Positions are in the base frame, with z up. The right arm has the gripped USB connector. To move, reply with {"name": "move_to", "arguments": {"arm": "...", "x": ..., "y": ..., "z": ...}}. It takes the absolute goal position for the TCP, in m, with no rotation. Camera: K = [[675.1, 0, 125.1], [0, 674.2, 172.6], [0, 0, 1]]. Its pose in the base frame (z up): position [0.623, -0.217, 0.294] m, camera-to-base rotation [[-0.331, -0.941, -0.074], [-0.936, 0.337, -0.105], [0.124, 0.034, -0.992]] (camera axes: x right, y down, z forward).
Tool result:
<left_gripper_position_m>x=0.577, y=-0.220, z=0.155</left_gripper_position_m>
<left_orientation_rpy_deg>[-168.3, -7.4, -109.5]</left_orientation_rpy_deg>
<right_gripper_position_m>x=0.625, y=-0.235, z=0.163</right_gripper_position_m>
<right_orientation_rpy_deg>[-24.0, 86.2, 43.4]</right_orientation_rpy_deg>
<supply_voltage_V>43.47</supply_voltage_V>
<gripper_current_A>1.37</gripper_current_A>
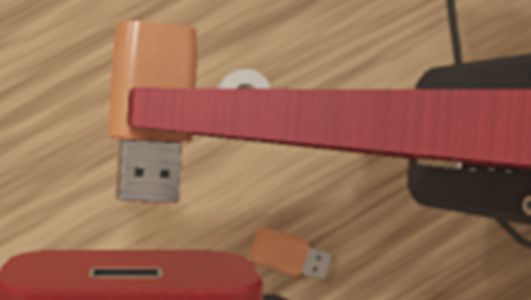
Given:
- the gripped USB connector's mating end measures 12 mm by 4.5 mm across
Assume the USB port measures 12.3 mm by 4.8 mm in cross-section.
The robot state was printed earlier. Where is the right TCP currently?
x=0.625, y=-0.235, z=0.163

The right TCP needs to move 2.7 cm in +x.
{"name": "move_to", "arguments": {"arm": "right", "x": 0.652, "y": -0.235, "z": 0.163}}
